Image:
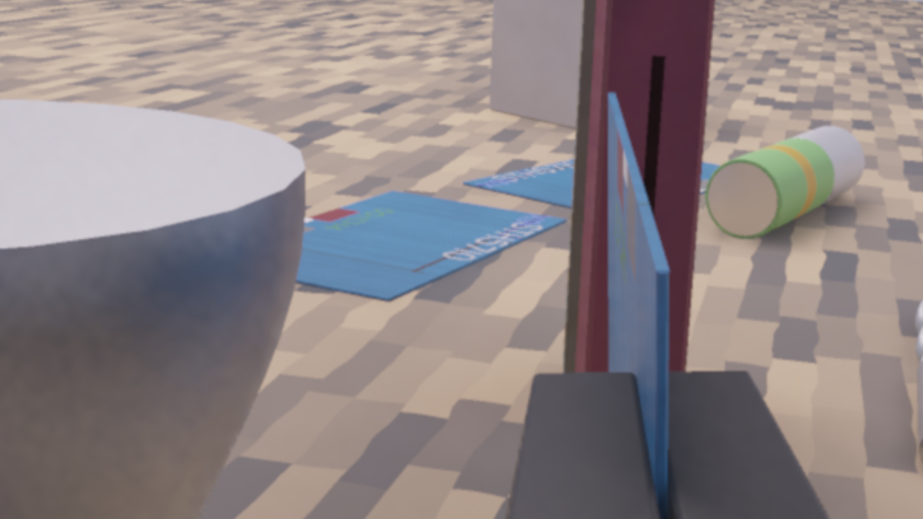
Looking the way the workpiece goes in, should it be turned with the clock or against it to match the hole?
With it
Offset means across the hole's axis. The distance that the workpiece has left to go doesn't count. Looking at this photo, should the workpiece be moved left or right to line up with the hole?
It should be moved right.
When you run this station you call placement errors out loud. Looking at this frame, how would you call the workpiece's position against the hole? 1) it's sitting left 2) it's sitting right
1
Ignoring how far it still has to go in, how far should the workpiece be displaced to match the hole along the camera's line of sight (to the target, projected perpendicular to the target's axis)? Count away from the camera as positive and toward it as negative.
-2.3 mm
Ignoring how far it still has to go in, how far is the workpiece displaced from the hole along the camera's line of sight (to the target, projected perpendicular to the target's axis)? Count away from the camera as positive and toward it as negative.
+2.3 mm
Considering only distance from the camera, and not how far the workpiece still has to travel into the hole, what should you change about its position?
Move it closer to the camera
